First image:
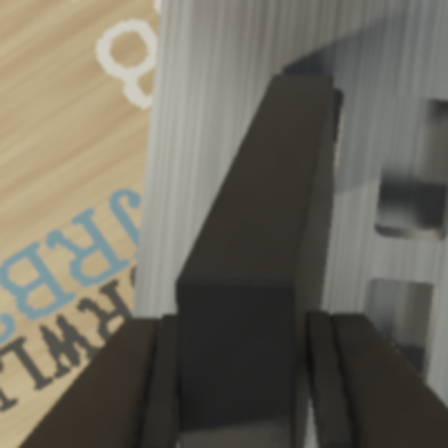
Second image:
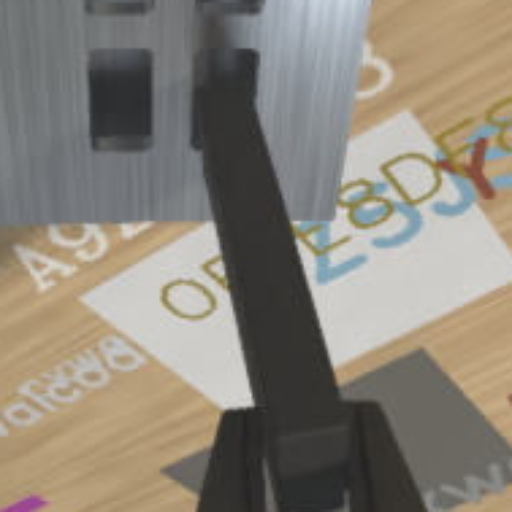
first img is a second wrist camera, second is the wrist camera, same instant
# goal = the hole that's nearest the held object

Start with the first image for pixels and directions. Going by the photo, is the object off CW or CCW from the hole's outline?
It's off 7° CCW.
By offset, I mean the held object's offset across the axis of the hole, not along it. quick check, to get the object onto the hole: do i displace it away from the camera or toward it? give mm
away from the camera, 3.8 mm
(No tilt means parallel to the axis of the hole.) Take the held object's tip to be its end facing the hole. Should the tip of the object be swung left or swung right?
It should be swung left.
